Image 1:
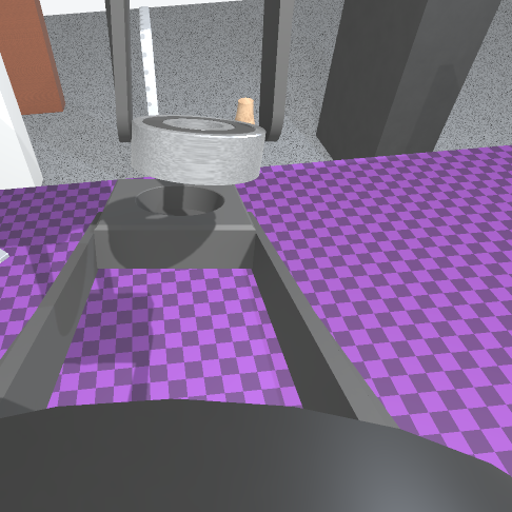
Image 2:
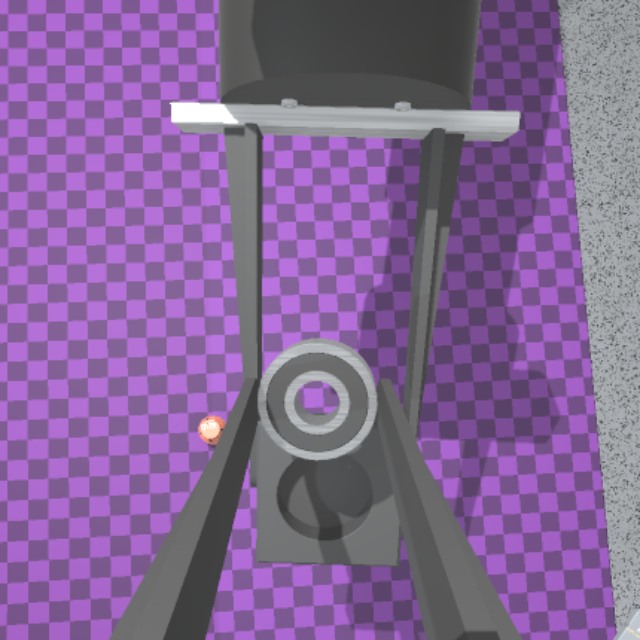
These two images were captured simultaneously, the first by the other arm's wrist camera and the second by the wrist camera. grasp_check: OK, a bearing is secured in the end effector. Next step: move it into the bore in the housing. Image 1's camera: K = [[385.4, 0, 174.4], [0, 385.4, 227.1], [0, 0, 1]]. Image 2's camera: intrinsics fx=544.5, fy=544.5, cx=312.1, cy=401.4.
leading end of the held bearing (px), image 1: (194, 166)
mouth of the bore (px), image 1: (179, 198)
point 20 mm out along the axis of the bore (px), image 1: (179, 148)
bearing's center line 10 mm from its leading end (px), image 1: (198, 128)
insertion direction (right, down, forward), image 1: [0.00, 0.91, 0.41]
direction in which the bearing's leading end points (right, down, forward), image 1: [-0.07, 0.92, 0.39]
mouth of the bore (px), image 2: (325, 496)
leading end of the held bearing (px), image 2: (319, 394)
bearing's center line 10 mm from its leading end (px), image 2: (317, 402)
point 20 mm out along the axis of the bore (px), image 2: (325, 520)
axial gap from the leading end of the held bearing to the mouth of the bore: 25 mm
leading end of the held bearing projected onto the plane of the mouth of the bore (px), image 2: (319, 379)
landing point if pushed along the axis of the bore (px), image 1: (193, 248)
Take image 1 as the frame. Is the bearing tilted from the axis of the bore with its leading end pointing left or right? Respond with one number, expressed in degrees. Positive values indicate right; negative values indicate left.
-4
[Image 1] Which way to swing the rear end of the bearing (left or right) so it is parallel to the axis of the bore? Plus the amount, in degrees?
4° left
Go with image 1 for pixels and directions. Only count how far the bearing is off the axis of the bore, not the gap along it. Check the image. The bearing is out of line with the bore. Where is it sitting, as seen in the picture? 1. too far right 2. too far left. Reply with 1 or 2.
1
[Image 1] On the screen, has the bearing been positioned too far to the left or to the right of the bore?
It has been positioned too far to the right.
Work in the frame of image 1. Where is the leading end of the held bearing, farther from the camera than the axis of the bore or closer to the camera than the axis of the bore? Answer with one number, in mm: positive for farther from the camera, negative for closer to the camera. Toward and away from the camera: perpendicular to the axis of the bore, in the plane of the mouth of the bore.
-43
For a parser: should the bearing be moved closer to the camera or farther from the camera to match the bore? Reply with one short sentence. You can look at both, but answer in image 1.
It should be moved farther from the camera.
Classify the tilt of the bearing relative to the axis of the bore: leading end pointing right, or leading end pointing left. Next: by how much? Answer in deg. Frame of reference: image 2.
4° right
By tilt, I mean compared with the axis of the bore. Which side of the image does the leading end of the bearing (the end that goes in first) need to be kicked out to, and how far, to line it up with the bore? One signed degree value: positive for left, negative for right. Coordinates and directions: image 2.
4°
